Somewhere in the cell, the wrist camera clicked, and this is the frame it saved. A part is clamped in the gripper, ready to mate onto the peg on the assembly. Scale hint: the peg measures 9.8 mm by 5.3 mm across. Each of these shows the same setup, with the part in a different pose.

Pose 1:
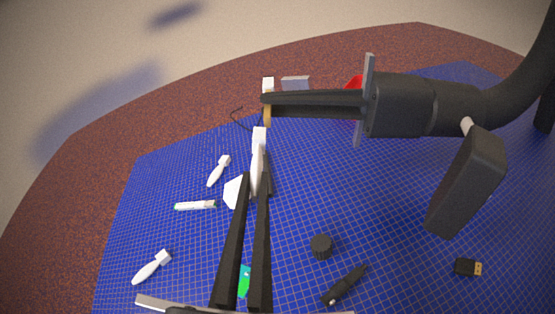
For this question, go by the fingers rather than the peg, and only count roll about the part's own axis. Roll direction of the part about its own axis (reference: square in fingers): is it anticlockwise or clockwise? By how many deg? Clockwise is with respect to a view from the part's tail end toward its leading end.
4° clockwise

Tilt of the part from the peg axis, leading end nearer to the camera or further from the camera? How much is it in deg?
1° further

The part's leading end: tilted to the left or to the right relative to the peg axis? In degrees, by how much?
0°

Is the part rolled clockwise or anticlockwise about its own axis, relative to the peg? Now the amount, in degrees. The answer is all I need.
8° clockwise
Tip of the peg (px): [267, 122]
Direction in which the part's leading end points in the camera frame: [0.00, -0.67, 0.75]

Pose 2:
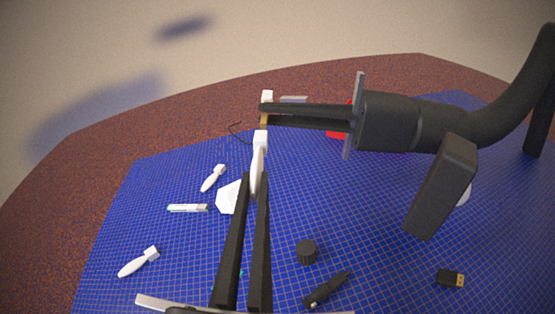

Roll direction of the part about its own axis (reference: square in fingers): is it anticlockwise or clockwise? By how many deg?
0°

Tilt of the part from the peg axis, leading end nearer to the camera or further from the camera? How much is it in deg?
0°

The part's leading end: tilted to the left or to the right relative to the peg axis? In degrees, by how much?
0°

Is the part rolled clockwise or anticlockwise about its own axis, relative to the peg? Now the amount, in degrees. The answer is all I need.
0°
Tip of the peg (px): [262, 128]
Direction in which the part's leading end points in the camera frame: [0.02, -0.60, 0.80]

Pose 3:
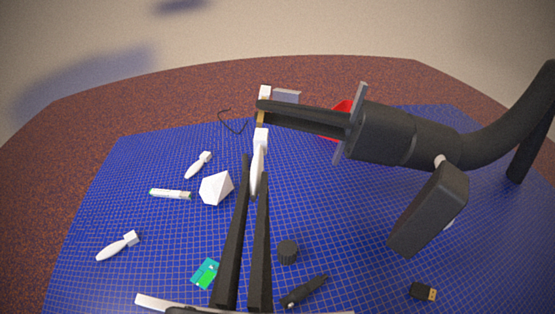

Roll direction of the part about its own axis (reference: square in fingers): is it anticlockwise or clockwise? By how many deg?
1° clockwise

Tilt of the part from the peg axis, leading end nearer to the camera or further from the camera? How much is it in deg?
0°

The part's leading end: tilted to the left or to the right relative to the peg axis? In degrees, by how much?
0°

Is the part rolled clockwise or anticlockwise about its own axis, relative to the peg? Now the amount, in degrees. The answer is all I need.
7° anticlockwise
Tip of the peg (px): [258, 127]
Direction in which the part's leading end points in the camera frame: [0.03, -0.64, 0.77]

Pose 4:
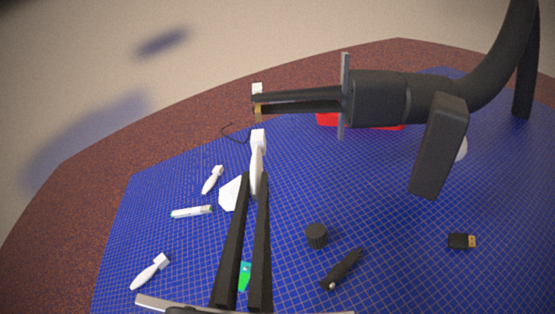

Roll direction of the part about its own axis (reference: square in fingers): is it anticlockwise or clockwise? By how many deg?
6° anticlockwise

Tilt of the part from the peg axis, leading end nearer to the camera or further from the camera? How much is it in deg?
2° nearer

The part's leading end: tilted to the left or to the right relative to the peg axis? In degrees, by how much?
3° right

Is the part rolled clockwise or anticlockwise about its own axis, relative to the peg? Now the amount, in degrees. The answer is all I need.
2° anticlockwise
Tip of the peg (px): [258, 117]
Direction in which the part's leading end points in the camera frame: [-0.02, -0.62, 0.78]
